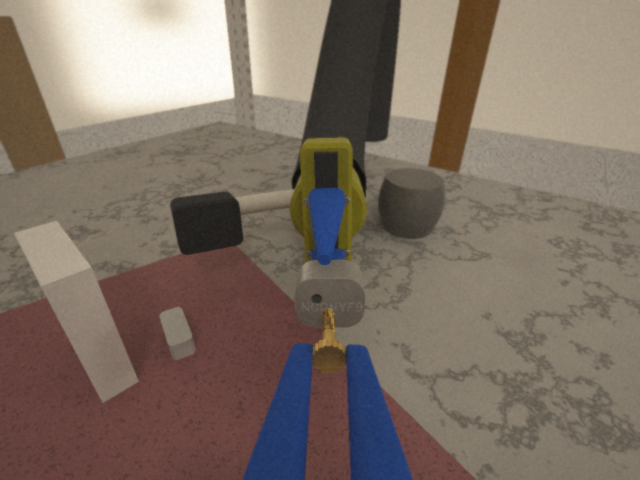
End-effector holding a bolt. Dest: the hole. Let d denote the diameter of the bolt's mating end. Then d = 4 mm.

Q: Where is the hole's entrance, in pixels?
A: [316, 298]
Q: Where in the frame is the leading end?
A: [328, 312]
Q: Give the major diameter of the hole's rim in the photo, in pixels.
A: 11
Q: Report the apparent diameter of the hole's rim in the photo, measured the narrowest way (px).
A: 9
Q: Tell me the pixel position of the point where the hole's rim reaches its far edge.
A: [316, 303]
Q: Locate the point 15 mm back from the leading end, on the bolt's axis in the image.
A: [328, 340]
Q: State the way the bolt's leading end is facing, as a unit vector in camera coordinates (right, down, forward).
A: [0.02, -0.36, 0.93]
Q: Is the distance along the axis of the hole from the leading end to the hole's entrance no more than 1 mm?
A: No
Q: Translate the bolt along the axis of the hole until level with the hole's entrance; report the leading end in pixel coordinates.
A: [328, 287]
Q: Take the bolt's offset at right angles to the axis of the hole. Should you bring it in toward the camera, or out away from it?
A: Out away from it
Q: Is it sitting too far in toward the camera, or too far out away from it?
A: Too far in toward the camera
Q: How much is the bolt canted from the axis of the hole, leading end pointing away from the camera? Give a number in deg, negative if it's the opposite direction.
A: 2
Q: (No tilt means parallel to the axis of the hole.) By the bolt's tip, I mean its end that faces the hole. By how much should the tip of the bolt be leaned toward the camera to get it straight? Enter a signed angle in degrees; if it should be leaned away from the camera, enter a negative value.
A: 2°
